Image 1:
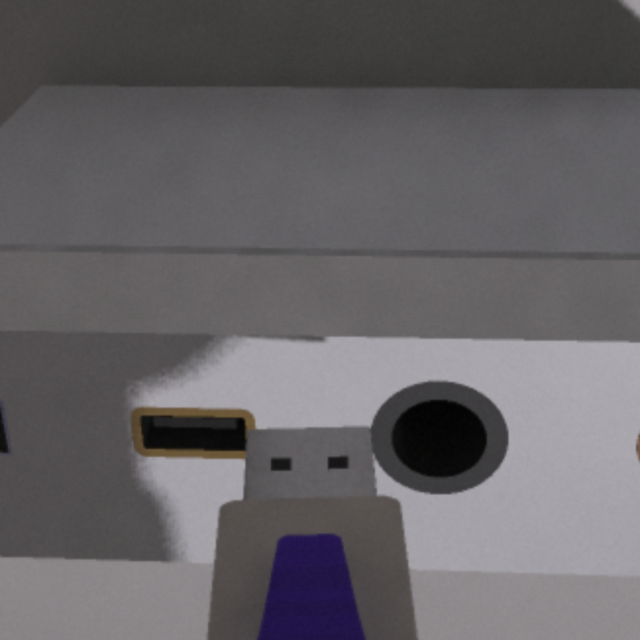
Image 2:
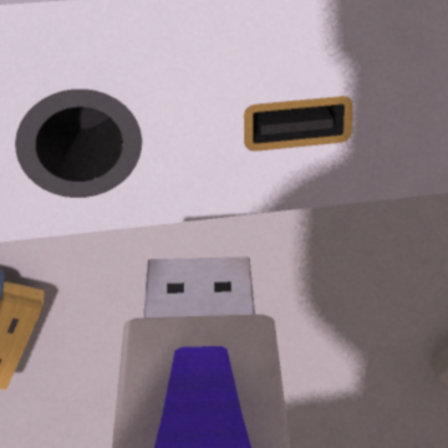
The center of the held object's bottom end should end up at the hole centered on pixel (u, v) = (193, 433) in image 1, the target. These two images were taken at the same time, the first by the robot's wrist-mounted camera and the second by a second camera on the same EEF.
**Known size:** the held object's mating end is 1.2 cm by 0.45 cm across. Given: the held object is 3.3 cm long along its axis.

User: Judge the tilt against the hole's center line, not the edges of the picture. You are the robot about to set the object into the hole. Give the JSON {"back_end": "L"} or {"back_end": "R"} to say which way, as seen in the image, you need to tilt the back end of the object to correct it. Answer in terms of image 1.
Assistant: {"back_end": "L"}

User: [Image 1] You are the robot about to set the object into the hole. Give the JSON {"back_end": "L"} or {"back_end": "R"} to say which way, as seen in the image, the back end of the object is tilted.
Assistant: {"back_end": "R"}

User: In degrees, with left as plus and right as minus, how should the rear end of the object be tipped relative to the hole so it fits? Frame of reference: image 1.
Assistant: +6°

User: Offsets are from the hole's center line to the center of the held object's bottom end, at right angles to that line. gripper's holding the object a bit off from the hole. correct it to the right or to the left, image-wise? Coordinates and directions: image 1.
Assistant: to the left

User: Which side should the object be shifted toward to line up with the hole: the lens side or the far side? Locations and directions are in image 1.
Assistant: the far side

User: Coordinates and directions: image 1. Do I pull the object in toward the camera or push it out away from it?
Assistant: Push it out away from the camera, 14 mm.
